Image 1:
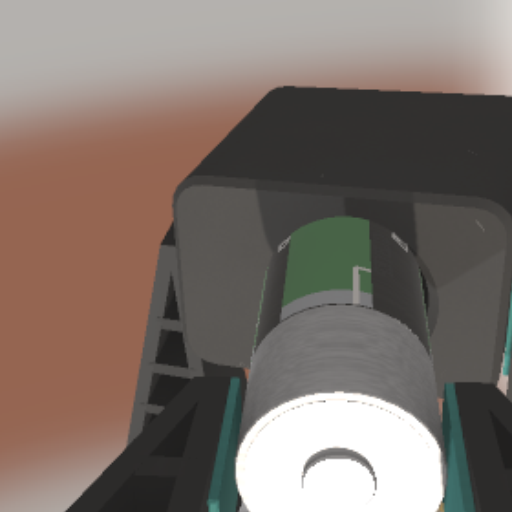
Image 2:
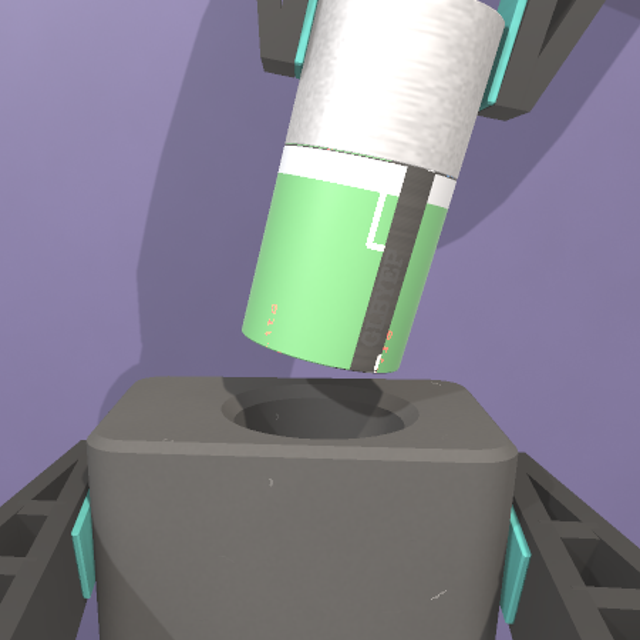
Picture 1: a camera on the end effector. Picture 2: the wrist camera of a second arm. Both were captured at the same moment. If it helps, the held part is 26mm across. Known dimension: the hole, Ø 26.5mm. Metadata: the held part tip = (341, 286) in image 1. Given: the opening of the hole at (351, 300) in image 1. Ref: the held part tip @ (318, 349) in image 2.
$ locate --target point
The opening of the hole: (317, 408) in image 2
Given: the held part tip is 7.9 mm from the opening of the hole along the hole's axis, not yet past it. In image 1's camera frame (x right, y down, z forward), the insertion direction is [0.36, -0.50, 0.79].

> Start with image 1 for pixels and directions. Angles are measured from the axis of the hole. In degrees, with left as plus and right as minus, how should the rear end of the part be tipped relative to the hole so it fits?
+12°
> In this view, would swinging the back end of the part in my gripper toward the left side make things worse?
No
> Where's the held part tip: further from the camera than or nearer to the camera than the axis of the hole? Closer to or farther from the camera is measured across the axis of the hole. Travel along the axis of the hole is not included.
Nearer
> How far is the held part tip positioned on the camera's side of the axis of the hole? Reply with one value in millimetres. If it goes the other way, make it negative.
6.6
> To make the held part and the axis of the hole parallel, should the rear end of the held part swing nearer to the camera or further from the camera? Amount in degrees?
Further, 5°
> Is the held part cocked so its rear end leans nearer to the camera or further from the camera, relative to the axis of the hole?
Nearer
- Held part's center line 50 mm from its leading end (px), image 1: (339, 479)
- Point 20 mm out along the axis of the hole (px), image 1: (323, 359)
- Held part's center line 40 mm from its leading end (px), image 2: (390, 85)
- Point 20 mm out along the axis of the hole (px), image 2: (322, 279)
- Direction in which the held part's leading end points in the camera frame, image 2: [-0.20, 0.93, 0.32]
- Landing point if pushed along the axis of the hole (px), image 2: (317, 396)
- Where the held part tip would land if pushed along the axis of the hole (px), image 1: (352, 265)
